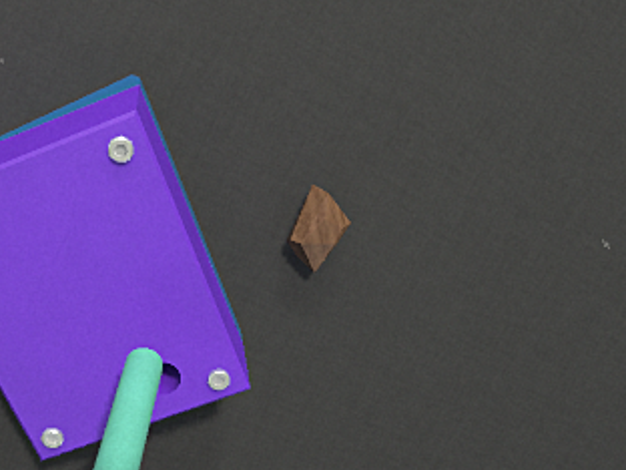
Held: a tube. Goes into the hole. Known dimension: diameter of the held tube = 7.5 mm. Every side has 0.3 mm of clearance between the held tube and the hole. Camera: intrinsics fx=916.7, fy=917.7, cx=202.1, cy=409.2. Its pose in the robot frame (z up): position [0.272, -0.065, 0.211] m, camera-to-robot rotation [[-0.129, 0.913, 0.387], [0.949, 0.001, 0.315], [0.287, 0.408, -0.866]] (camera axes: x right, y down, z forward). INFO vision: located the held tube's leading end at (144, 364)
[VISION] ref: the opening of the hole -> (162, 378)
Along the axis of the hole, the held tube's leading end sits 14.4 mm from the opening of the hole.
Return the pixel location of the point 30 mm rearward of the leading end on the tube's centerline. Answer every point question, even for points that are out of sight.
(119, 456)

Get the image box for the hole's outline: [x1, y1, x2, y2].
[144, 362, 180, 394]

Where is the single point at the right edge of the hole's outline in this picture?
(180, 379)

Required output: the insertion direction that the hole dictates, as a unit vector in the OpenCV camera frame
[-0.04, -0.51, 0.86]

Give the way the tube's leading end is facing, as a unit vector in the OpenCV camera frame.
[0.09, -0.57, 0.82]

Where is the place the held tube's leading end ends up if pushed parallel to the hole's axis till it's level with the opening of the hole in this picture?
(145, 332)

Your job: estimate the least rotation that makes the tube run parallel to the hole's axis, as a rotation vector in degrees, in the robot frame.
[-7, -5, 0]

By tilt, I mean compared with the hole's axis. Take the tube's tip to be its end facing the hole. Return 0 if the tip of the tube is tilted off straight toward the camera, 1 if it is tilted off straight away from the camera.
0

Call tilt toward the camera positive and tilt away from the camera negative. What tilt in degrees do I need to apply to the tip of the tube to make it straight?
-4°

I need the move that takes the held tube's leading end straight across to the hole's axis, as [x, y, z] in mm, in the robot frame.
[10.7, 5.0, -0.2]

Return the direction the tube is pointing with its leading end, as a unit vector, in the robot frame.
[-0.21, 0.34, -0.92]

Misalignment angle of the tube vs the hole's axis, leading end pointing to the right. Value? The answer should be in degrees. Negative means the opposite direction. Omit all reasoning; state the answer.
7

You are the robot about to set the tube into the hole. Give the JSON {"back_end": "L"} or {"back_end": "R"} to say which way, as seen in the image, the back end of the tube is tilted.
{"back_end": "L"}

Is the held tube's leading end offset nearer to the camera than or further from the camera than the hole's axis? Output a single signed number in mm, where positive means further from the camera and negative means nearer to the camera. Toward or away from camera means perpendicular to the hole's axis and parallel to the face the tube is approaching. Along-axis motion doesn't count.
-11.2

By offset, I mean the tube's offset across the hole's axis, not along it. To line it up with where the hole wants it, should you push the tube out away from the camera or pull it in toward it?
Push out
